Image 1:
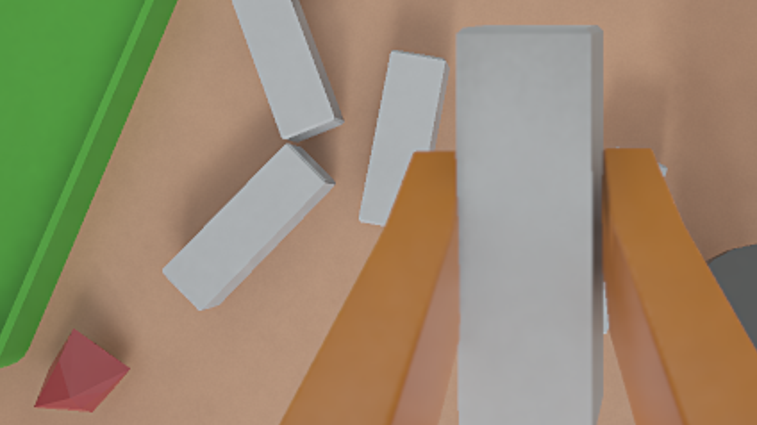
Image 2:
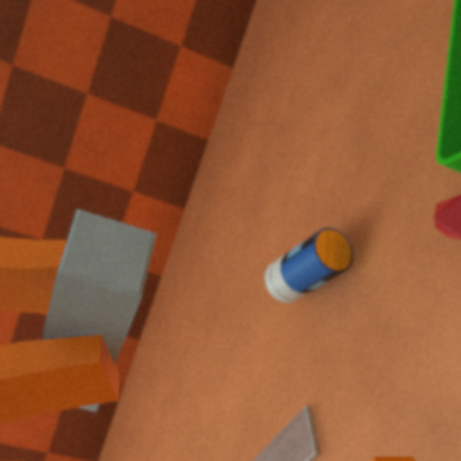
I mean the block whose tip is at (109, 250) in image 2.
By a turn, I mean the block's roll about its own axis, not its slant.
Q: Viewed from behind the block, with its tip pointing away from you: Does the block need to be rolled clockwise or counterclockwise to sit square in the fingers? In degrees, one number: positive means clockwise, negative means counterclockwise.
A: 9

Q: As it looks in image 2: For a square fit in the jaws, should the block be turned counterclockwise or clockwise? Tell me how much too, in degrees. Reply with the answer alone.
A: counterclockwise, 9°

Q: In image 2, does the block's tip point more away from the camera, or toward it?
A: toward

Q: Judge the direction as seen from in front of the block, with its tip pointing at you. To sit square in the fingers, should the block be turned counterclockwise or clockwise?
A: counterclockwise
